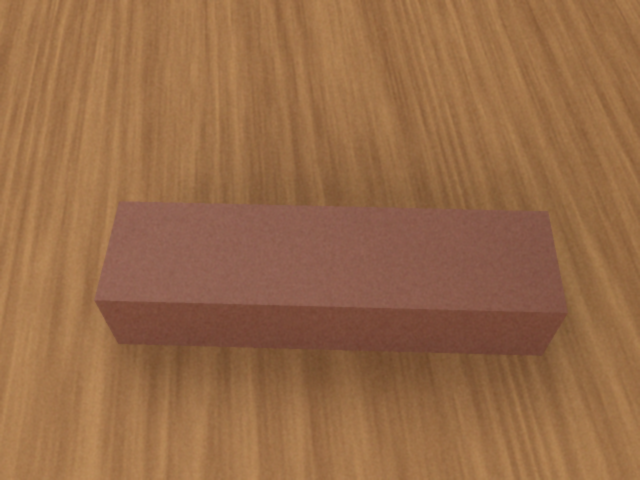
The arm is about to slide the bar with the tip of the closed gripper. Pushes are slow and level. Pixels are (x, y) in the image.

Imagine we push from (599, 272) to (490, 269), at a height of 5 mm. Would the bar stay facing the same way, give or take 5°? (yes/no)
yes
